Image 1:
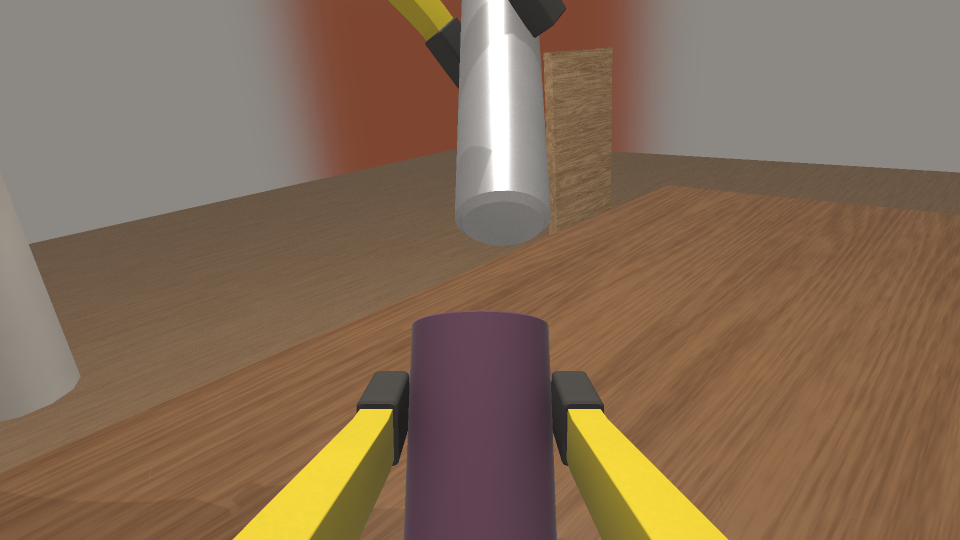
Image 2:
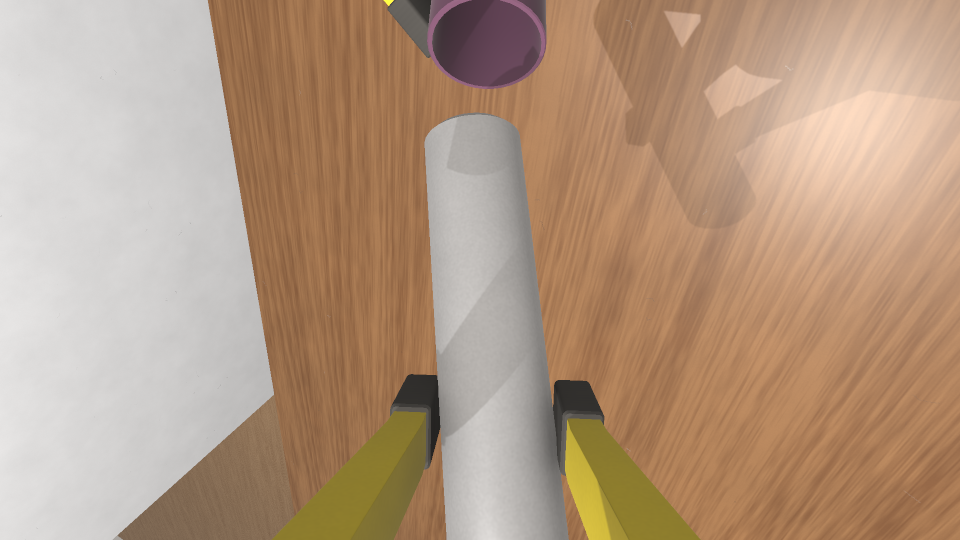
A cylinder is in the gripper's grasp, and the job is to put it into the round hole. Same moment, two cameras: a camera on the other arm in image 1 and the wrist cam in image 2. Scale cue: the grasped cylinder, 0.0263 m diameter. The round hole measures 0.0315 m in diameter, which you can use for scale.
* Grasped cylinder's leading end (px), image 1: [502, 225]
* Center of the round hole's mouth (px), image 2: [486, 46]
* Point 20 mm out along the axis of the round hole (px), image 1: [480, 251]
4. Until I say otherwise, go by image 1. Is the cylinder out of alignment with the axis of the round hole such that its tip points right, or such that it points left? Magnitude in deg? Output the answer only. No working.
0°
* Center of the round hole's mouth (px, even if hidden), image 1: [480, 325]
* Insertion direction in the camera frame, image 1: [0.00, 0.95, -0.31]
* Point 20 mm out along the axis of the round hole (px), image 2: [484, 99]
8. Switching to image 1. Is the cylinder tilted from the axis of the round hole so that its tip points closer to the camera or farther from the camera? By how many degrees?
Closer, 10°
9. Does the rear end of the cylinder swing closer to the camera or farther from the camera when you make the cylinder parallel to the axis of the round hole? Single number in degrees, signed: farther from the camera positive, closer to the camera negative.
-10
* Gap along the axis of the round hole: 28 mm
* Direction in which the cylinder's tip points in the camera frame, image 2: [-0.08, -0.94, 0.32]
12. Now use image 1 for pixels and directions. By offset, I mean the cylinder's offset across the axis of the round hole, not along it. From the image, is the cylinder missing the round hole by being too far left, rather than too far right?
No
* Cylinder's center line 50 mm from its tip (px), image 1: [500, 90]
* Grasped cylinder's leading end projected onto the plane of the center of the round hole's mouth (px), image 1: [504, 327]
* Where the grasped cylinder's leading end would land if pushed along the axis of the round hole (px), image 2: [476, 61]
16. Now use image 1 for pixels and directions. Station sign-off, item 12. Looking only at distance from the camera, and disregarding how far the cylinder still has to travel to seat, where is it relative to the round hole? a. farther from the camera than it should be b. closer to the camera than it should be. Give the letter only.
a
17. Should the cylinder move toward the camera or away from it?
toward
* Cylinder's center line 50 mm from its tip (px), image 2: [487, 312]
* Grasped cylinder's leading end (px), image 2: [471, 136]
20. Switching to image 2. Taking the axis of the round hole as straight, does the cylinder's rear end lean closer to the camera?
No
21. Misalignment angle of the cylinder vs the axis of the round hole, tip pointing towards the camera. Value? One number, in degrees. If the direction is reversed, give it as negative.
6
